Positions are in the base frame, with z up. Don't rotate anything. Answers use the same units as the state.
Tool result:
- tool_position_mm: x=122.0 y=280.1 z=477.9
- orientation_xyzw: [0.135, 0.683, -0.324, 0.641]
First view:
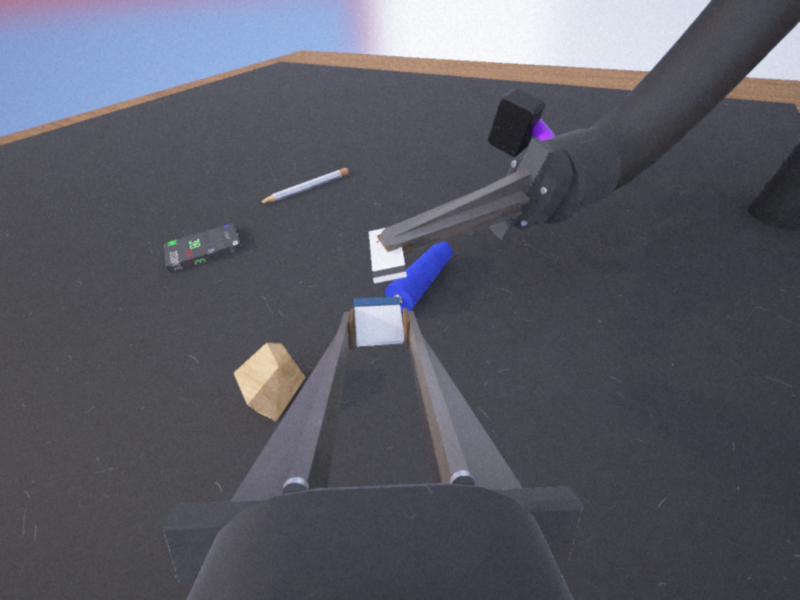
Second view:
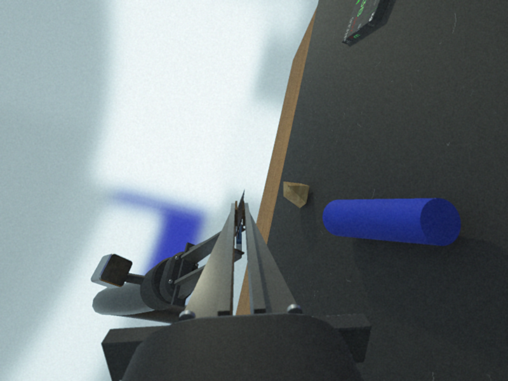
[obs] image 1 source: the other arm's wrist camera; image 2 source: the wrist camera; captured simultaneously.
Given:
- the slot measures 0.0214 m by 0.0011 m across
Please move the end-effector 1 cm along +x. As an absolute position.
x=132.0 y=280.1 z=477.9
